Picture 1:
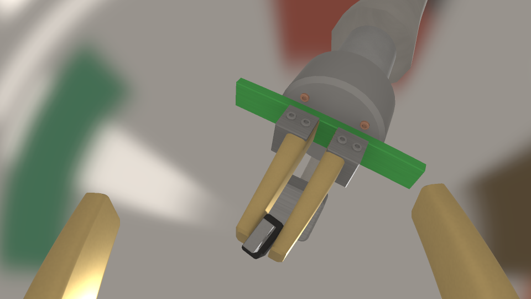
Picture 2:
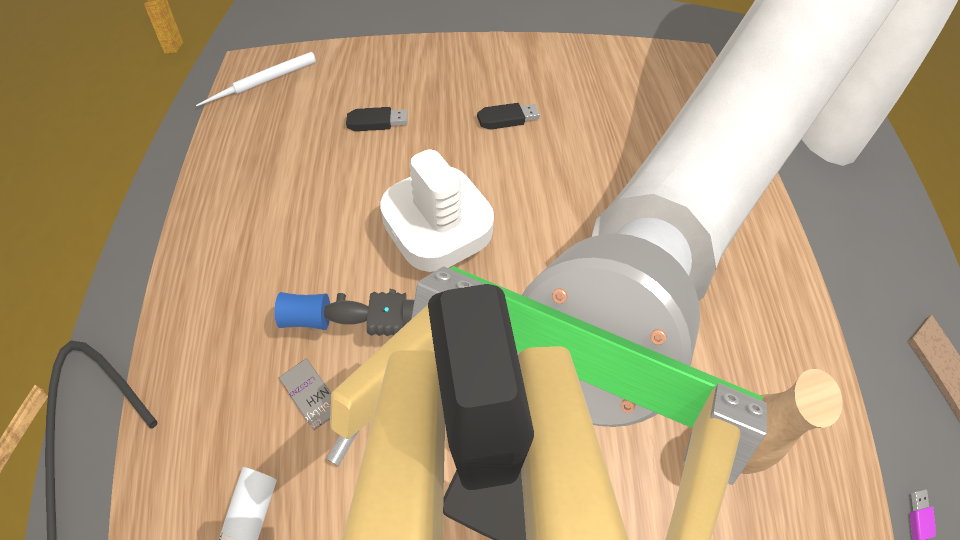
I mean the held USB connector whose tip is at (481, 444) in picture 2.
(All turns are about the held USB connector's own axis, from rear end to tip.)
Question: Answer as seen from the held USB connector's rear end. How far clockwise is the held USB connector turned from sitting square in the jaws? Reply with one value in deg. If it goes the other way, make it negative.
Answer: -8
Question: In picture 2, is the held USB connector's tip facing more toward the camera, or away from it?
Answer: Away
